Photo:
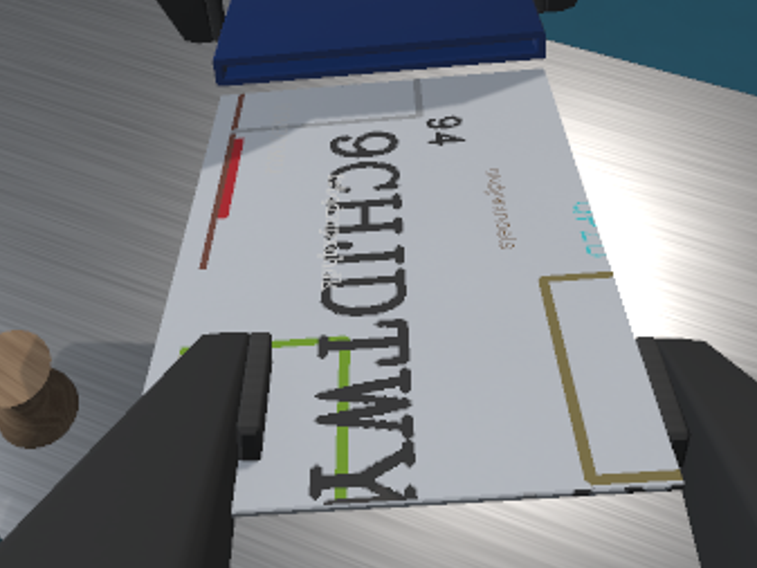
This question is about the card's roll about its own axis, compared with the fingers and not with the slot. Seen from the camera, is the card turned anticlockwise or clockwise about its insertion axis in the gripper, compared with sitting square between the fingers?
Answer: Anticlockwise
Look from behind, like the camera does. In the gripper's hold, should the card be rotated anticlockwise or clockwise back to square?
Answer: It should be rotated clockwise by 6 degrees.
